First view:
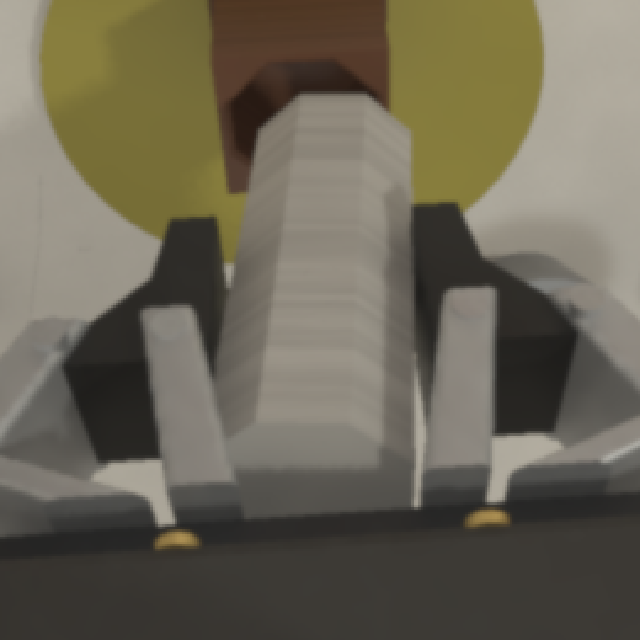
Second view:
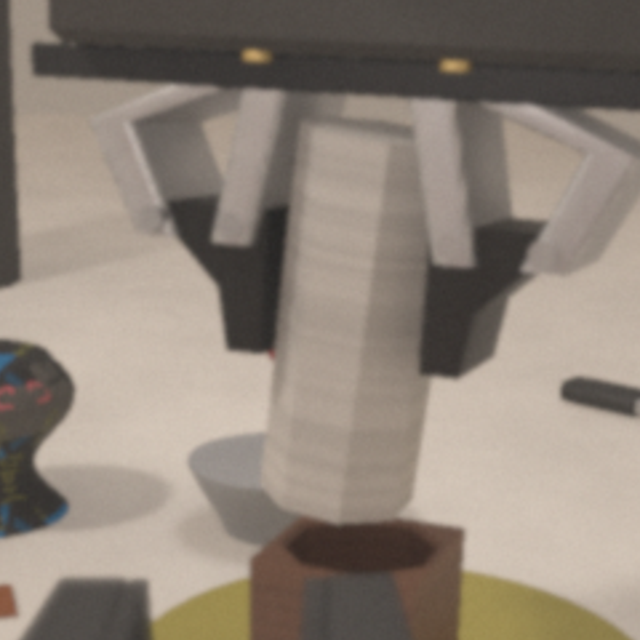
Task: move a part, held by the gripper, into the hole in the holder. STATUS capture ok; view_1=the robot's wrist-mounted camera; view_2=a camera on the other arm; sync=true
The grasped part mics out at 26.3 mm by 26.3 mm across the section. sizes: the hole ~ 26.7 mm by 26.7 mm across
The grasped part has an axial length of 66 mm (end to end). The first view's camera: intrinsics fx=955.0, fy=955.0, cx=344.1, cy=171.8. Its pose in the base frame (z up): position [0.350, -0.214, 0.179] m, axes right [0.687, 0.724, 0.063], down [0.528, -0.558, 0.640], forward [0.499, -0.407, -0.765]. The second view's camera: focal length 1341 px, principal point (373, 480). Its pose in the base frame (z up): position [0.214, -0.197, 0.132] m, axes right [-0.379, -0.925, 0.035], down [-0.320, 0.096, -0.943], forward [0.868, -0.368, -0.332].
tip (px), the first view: (335, 155)
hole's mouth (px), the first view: (304, 125)
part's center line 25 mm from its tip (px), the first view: (327, 254)
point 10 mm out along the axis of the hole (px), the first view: (306, 159)
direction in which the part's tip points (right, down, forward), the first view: [0.04, -0.64, 0.77]
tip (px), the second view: (336, 492)
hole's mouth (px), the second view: (361, 543)
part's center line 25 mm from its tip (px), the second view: (353, 364)
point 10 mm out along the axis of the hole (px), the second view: (362, 492)
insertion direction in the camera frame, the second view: [-0.03, 0.94, 0.33]
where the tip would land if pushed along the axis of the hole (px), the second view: (335, 538)
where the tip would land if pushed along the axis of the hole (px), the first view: (332, 124)
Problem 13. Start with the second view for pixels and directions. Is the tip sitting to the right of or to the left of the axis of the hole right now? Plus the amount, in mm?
left, 4.9 mm
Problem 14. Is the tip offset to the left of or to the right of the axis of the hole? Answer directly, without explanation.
left
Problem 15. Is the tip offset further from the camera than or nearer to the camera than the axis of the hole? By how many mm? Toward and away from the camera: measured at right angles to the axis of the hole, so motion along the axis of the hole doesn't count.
further, 1.8 mm
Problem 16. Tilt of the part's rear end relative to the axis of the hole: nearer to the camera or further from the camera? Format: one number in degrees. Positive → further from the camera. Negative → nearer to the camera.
-2.7
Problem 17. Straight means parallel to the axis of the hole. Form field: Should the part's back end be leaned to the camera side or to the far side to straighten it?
The back end should be leaned 2.7° to the far side.
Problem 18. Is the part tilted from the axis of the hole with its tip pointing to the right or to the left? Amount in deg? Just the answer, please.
left, 5.6 degrees
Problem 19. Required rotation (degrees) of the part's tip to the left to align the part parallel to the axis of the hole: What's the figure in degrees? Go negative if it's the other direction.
-5.6
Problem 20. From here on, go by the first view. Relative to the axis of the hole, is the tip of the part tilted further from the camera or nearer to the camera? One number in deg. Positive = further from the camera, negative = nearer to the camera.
0.6
